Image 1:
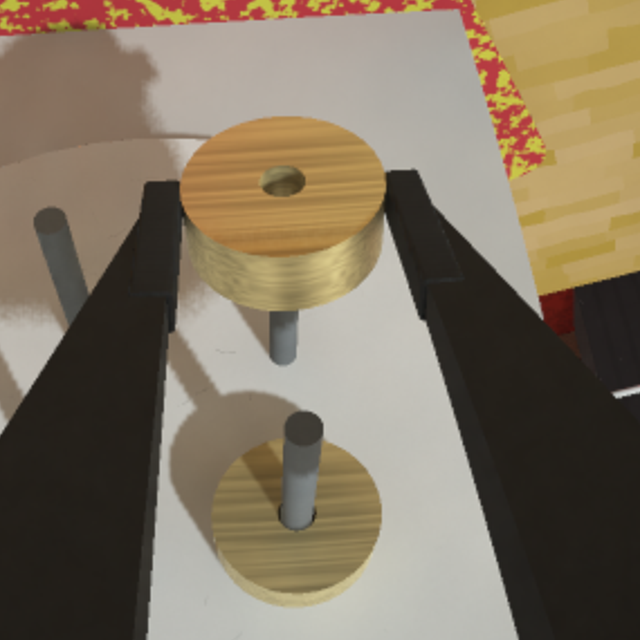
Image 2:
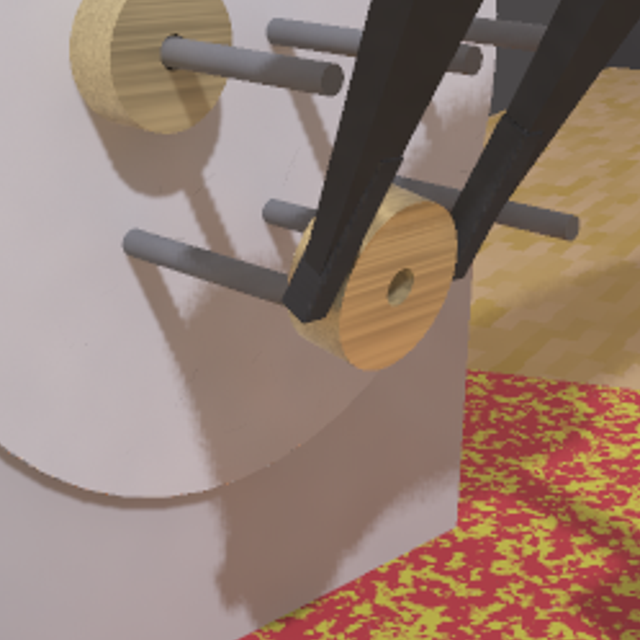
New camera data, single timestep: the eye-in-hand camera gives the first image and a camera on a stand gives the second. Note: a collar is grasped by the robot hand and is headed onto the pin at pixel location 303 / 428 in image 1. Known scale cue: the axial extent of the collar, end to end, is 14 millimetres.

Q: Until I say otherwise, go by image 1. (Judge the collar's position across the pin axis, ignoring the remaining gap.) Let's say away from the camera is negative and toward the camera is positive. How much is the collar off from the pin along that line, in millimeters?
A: -34.5 mm

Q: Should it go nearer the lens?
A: Yes

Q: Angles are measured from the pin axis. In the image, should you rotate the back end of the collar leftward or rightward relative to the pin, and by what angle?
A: Rightward, 2°

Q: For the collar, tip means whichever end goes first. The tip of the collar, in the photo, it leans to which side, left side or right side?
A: right

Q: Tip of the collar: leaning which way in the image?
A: Right

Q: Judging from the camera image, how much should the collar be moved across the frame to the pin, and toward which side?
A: 4.4 mm toward the right

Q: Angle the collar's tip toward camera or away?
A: away
